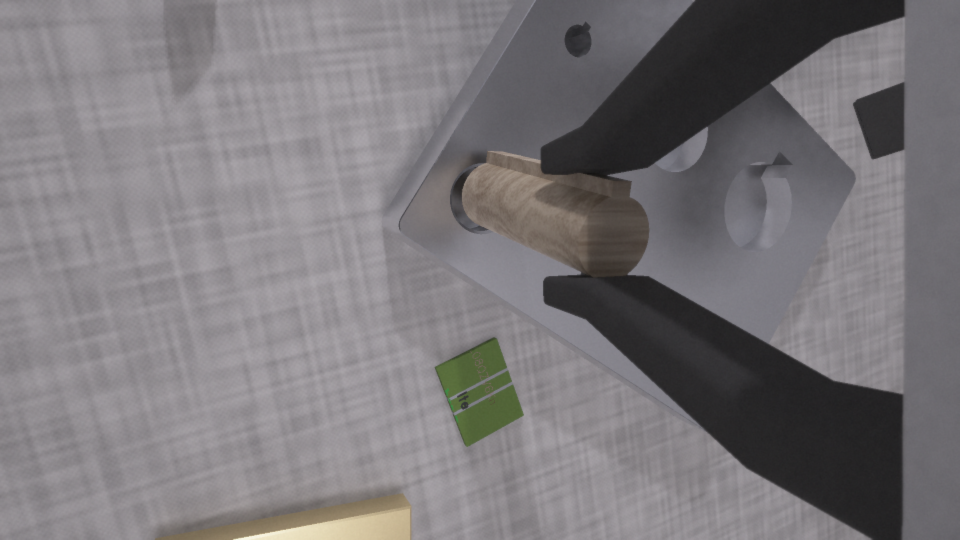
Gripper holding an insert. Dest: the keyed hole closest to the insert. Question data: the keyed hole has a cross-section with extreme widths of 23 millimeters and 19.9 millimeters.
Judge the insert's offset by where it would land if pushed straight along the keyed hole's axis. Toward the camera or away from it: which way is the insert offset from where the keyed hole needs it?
Away
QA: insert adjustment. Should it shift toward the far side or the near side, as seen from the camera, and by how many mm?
Near side, 1 mm
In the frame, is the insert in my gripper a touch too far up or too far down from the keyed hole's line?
up
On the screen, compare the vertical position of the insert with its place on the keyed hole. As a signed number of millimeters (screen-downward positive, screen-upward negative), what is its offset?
-1 mm
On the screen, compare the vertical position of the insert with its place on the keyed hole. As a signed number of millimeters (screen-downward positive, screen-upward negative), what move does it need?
+1 mm
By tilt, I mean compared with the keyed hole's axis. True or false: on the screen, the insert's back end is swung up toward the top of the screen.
False
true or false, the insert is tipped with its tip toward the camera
true
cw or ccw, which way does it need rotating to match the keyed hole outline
cw
